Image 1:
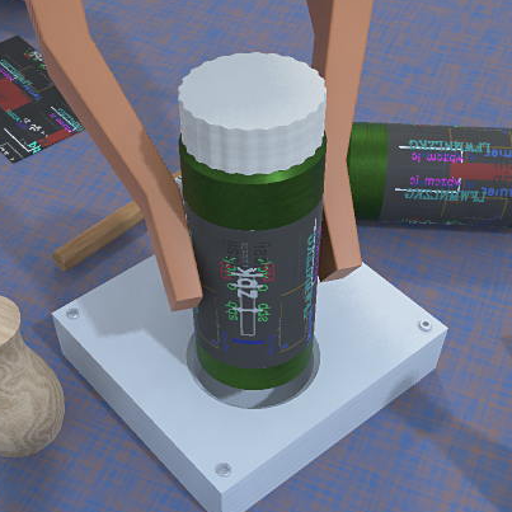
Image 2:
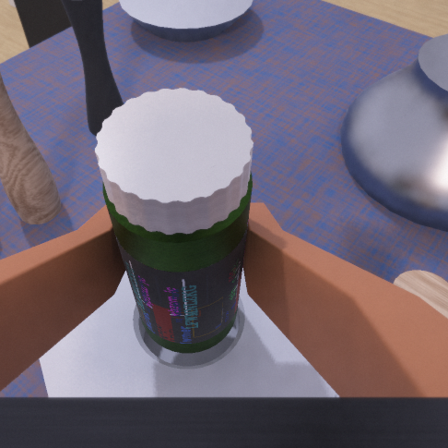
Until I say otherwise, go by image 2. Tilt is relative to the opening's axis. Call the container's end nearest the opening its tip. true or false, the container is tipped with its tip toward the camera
false
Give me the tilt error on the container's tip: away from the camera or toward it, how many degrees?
Away from the camera, 5°
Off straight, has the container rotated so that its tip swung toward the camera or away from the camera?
Away from the camera
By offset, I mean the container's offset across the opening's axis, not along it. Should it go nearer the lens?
Yes
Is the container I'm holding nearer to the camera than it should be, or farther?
It's farther than it should be.
